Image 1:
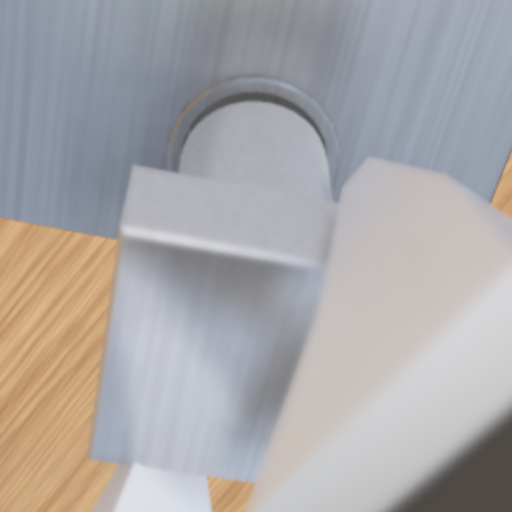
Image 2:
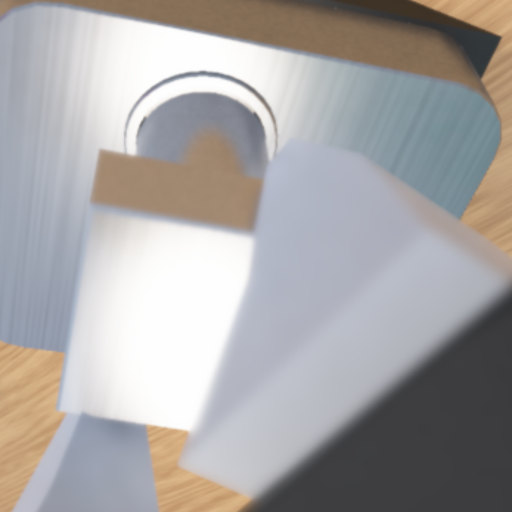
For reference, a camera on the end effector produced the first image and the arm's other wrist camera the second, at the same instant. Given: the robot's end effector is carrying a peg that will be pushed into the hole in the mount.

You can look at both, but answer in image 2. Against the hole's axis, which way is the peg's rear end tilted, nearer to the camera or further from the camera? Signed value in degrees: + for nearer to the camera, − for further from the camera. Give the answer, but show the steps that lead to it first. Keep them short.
If it were straight, the peg would be seen about 34° from end-on
It's seen about 29° from end-on
Its rear end leans 34 - 29 = 5° nearer to the camera, so its tip points further from the camera
Final answer: 5
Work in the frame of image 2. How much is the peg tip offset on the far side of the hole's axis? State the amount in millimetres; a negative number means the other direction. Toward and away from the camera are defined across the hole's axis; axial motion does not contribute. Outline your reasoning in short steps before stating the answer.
Image 2: tip at [201, 151], hole at [200, 145]
Image 1: tip at [253, 169], hole at [254, 162]
Let g be the gap along the axis, d the offset away from image 2's camera, and s the offset to the right in image 2
s ≈ 0.0 mm
In image 2 it looks 1.0 mm out along the axis: 0.55 g + 0.83 d = 1.0
In image 1 it looks 1.0 mm out along the axis: 0.41 g - 0.91 d + 0.06 s = 1.0
Solving: g = 2.1 mm, d = -0.2 mm
Final answer: -0.2
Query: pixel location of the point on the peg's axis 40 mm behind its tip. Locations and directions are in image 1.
[253, 350]
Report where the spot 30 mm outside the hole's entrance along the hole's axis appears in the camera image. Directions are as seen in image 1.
[251, 268]
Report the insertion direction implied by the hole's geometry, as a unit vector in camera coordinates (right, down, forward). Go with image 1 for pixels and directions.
[0.00, -0.54, 0.84]
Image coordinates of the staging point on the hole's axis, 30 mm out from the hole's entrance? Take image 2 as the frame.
[205, 268]
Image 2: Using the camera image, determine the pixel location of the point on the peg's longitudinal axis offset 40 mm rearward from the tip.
[205, 313]
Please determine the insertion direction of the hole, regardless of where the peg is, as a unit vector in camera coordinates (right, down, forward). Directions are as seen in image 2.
[-0.02, -0.67, 0.74]
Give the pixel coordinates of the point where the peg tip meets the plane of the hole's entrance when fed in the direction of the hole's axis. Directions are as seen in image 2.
[201, 144]
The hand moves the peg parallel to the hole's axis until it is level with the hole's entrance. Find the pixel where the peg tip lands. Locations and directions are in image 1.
[253, 163]
